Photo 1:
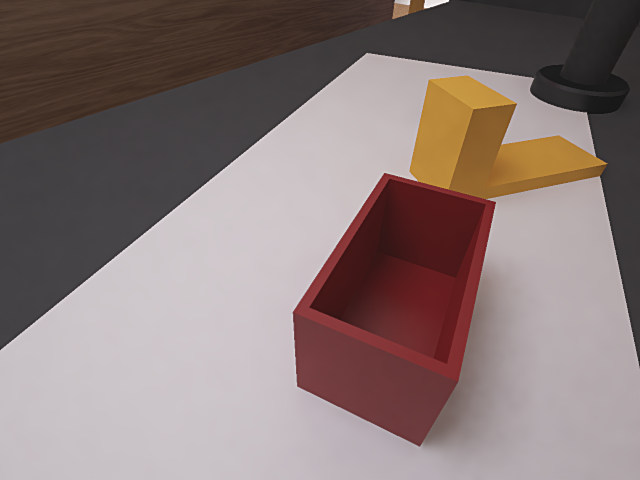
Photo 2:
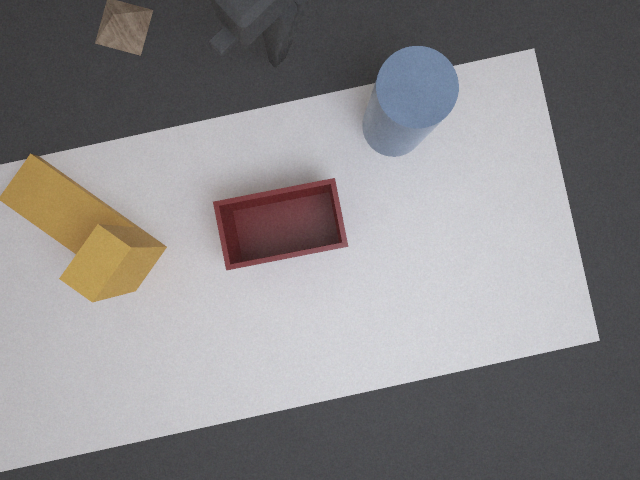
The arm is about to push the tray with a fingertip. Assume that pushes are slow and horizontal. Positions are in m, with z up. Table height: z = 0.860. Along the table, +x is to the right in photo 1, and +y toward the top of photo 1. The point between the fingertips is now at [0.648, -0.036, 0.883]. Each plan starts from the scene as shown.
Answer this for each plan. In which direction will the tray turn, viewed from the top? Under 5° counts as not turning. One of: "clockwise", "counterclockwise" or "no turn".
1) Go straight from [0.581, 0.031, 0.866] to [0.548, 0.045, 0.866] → counterclockwise
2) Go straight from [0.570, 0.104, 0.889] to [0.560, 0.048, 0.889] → clockwise
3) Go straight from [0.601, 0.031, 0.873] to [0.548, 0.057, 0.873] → counterclockwise
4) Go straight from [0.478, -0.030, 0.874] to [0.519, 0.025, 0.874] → no turn
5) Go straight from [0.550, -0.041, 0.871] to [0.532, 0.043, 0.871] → clockwise
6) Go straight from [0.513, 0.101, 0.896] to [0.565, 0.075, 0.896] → clockwise
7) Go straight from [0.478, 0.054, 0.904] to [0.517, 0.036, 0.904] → counterclockwise
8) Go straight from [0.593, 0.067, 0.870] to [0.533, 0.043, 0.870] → counterclockwise
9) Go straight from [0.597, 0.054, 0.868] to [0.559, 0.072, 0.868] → counterclockwise
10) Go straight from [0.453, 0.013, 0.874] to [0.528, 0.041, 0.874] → counterclockwise
